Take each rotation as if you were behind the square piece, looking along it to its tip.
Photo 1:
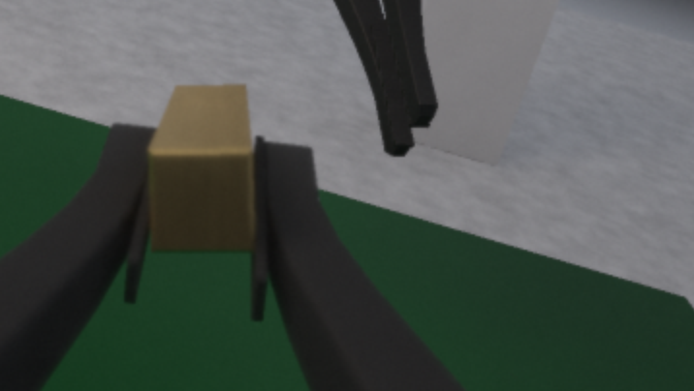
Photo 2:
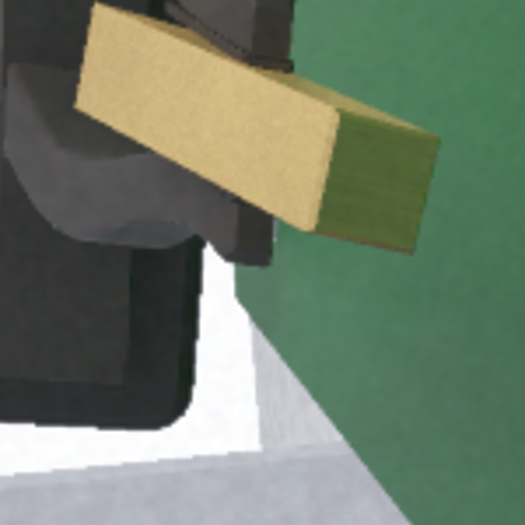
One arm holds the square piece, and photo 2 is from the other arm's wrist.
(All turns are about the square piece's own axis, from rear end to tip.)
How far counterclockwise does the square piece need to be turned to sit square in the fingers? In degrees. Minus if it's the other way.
-8
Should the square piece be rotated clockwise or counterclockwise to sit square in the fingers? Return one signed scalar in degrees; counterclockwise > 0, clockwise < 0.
-8
